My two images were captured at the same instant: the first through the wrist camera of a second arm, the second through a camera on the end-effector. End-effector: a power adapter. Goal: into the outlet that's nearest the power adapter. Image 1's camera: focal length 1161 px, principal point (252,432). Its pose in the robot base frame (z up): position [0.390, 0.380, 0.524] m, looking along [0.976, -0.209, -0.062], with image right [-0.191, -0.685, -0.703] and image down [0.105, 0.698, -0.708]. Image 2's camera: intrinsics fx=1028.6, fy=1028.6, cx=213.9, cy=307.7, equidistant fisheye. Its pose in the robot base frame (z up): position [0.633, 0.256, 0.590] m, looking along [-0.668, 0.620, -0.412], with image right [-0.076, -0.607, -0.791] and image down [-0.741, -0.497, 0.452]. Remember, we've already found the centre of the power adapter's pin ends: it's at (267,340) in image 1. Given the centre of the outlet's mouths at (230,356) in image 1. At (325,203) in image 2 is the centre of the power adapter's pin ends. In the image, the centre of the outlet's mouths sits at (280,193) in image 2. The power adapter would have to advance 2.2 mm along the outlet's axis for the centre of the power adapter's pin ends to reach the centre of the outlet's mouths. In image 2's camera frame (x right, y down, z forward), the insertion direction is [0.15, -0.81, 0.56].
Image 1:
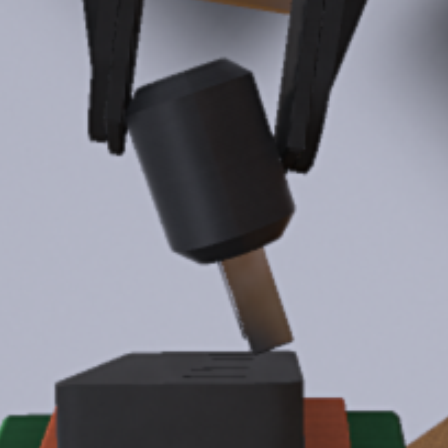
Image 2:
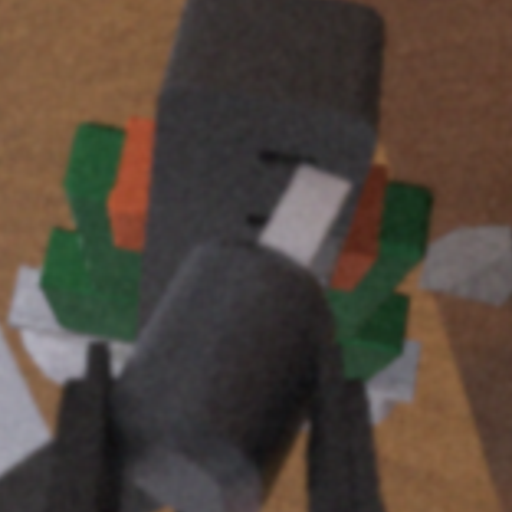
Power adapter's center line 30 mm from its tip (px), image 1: (201,144)
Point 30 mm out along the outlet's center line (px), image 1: (226,148)
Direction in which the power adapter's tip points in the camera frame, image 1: [0.32, 0.91, 0.28]
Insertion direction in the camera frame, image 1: [0.01, 0.99, 0.12]
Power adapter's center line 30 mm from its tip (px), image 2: (214,407)
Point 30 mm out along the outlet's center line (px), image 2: (248,397)
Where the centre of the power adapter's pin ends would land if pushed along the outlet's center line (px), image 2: (326,190)
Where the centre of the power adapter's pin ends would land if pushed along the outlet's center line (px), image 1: (267,355)
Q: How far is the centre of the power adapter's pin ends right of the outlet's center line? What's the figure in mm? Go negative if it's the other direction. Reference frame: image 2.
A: 5.7
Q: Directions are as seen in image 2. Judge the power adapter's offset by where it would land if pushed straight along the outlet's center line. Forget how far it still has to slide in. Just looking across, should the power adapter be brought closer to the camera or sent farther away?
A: farther away
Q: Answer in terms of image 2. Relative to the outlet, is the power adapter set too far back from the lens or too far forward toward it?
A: Too far forward toward the lens, 1.6 mm.
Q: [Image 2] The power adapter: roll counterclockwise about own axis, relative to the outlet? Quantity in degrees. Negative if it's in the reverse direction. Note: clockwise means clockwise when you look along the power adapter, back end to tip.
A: 7
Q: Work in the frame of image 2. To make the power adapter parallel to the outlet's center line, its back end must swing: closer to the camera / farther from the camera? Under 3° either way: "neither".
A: Closer
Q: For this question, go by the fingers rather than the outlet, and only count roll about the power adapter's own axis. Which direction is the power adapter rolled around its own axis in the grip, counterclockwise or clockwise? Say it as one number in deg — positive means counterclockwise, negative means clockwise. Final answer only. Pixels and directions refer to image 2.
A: 3
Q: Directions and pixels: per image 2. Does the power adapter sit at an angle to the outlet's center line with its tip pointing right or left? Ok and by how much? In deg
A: Right, 18°
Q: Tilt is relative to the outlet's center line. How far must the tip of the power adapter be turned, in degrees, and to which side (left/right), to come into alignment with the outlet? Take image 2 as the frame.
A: 18 degrees, left
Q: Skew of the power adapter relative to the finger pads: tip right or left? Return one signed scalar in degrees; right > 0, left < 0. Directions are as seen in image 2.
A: 27
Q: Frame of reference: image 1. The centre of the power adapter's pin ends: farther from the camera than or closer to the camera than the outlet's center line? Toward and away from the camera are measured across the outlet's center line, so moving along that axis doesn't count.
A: Farther
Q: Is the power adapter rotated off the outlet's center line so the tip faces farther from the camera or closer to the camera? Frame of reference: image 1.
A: Farther
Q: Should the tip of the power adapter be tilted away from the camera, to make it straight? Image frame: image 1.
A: No
